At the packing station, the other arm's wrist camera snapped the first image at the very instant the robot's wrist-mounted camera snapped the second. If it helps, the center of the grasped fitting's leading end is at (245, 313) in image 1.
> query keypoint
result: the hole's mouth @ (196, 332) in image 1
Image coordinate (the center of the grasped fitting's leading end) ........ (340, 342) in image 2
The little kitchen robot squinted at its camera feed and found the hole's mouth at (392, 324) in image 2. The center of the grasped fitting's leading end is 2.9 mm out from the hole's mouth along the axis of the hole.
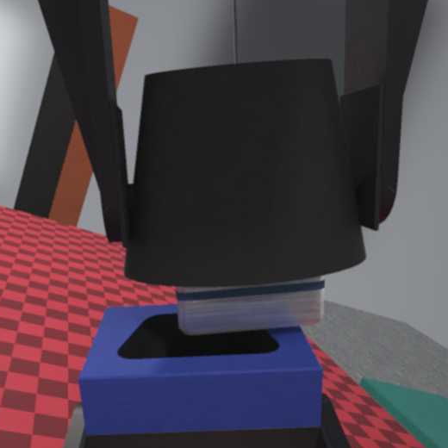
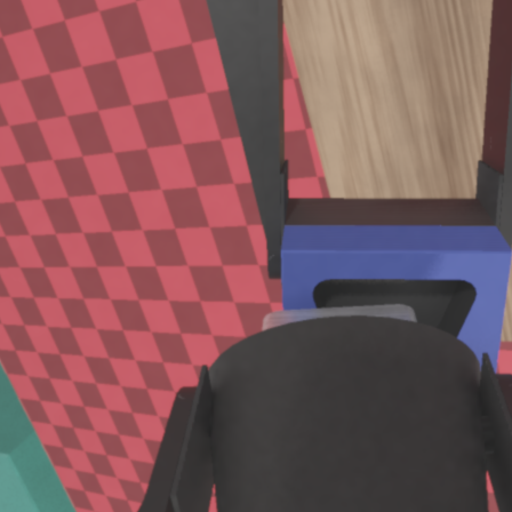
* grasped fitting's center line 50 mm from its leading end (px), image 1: (238, 92)
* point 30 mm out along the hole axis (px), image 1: (190, 207)
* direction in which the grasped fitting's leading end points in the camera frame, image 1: [0.08, 0.95, 0.31]
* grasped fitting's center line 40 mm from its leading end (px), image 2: (350, 485)
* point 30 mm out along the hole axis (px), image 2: (410, 414)
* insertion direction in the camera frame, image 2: [0.01, -0.38, 0.93]
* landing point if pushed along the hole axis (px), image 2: (339, 335)
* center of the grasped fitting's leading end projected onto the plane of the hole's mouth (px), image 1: (245, 324)

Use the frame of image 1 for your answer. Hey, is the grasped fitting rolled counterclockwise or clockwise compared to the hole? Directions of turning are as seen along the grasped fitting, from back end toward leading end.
counterclockwise

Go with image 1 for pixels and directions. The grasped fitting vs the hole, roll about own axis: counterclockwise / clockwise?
counterclockwise

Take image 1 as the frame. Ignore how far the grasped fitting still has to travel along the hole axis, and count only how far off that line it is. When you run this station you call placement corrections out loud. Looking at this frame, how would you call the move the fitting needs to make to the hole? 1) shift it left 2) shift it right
1

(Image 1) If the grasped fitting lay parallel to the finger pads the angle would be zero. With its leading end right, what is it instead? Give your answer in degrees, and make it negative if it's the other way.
0.9

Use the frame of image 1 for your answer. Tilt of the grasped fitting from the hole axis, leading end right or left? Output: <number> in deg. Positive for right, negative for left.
0.9

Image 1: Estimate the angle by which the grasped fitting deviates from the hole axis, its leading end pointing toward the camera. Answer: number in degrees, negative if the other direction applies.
0.8

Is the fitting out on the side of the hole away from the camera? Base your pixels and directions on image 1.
Yes

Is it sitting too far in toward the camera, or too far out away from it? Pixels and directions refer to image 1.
Too far out away from it

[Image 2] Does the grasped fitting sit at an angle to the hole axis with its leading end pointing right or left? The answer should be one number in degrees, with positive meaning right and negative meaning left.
-0.7
